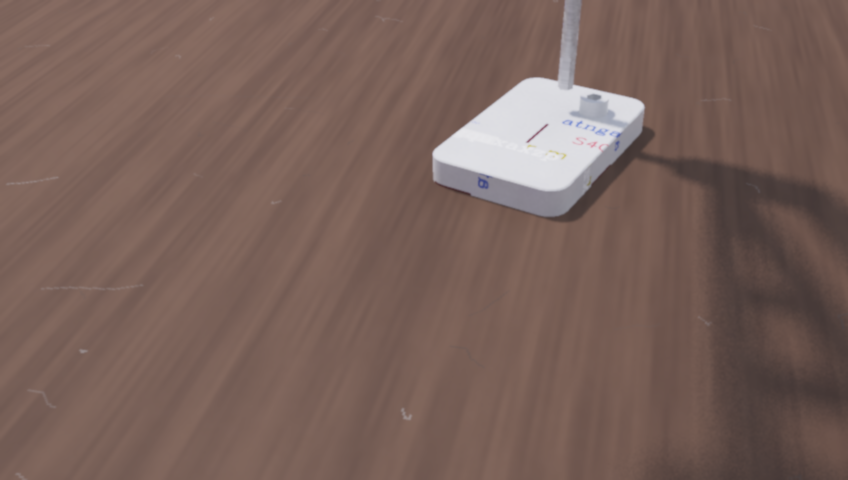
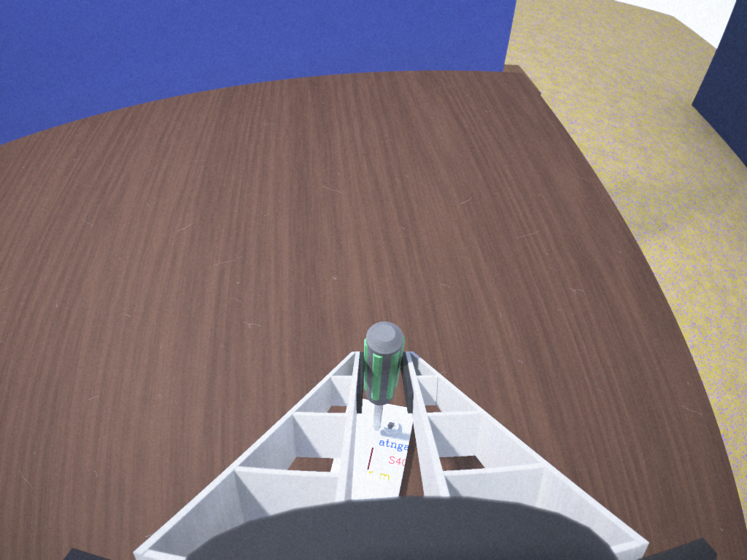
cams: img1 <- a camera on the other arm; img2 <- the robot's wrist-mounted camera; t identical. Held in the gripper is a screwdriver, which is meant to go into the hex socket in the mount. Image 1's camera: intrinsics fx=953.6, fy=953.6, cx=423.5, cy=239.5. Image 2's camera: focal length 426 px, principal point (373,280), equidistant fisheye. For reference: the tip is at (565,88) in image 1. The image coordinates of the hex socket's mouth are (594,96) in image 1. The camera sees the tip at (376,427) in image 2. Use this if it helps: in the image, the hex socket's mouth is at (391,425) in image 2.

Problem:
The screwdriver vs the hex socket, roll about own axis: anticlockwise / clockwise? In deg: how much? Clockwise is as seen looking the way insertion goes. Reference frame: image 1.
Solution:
Unclear from this view: somewhere between 6° anticlockwise and 36° anticlockwise. I'd look again from closer, or from another side.

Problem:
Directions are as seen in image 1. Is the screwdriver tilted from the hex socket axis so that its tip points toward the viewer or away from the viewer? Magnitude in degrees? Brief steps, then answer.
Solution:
If it were straight, the screwdriver would be seen about 66° from end-on
It's seen about 68° from end-on
Its back end leans 68 - 66 = 2° away from the viewer, so its tip points toward the viewer
Answer: Toward, 2°

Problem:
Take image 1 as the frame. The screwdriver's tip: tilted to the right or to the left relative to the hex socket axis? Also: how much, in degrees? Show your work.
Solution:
Tip at (565,88)
20 mm back along its center line: (571,20)
If it were straight, that would be at (569,21)
The difference has a component of 1.8 px to the right
At about 3.66 px/mm, that's 1.8 / 3.66 = 0.5 mm
Its back end leans asin(0.5 / 20) = 1° that way, so its tip points to the left
Answer: Left, 1°
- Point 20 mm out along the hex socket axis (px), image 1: (600,30)
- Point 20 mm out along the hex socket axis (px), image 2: (393,415)
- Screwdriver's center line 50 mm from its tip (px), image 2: (379,395)
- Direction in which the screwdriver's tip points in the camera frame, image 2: [-0.02, 0.61, 0.80]
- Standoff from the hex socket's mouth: 2.3 mm
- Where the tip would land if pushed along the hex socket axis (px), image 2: (376,428)
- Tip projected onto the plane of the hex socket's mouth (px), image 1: (564,95)

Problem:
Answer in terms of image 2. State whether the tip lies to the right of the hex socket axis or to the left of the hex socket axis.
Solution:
Left
